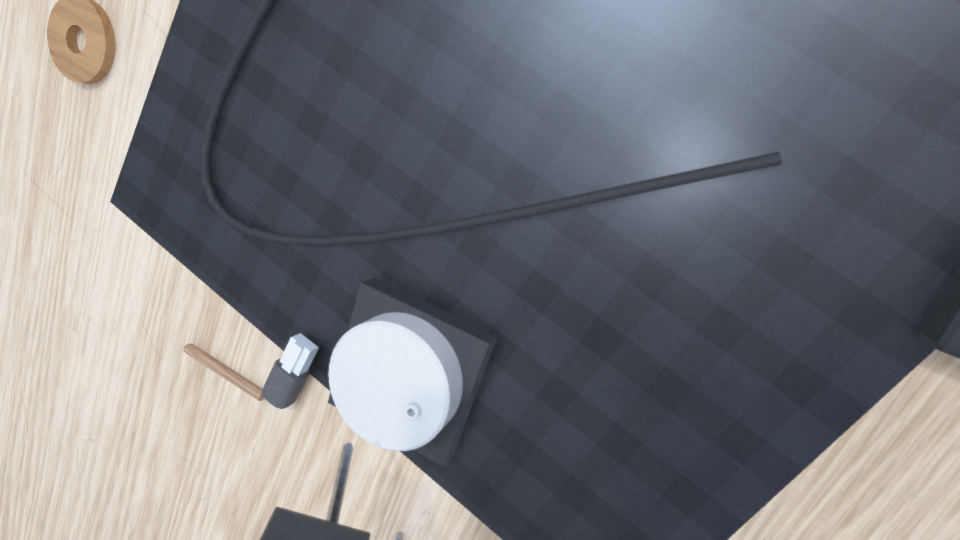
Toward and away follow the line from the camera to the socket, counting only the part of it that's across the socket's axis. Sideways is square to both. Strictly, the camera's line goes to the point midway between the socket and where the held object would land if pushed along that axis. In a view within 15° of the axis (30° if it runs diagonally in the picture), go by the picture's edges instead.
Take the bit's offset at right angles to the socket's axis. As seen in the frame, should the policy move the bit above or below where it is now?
Below
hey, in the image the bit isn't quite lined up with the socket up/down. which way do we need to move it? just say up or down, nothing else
down
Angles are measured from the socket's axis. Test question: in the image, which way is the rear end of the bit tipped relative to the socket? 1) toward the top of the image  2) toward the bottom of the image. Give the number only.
2
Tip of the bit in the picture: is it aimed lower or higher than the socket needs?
higher
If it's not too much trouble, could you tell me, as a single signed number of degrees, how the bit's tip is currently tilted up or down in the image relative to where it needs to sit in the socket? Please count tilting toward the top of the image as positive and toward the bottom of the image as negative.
+21°
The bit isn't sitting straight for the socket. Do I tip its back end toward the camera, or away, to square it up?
Away
